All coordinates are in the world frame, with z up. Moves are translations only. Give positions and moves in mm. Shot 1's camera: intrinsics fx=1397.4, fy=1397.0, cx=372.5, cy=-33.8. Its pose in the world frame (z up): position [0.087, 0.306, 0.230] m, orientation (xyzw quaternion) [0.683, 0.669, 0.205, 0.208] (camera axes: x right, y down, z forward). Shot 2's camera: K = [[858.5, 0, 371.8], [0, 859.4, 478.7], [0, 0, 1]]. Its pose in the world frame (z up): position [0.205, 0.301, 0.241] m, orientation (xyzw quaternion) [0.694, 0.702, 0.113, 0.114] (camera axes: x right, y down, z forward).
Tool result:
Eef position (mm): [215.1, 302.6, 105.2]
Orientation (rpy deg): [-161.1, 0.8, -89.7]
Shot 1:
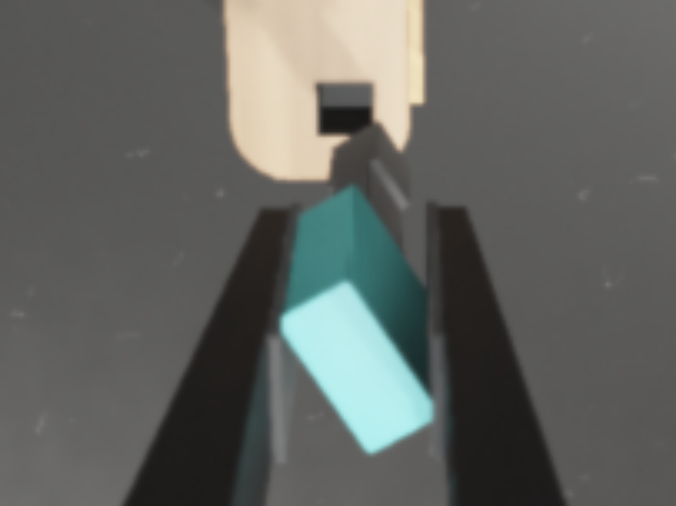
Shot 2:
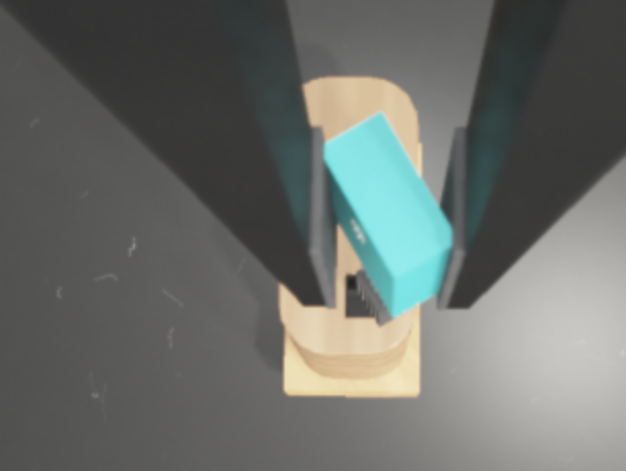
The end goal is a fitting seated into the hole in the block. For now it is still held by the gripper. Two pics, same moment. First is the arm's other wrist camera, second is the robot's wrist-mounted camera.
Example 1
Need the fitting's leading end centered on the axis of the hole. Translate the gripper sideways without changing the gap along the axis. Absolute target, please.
[212.3, 298.7, 104.2]
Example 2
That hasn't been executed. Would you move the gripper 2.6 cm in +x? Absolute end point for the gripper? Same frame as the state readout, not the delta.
[241.1, 302.6, 105.2]
